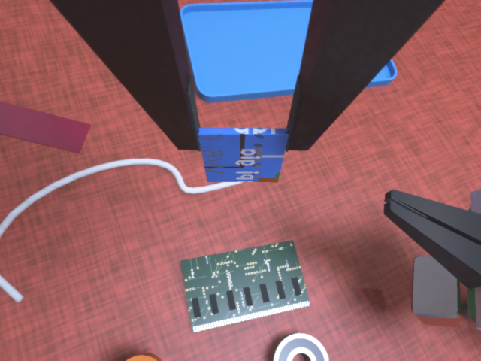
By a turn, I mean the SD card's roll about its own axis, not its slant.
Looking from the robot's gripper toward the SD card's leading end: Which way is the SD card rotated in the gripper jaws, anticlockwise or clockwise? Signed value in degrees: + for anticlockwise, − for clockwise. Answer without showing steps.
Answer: 0
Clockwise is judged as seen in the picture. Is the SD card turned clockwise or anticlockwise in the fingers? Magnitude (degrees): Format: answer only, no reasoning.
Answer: 0°
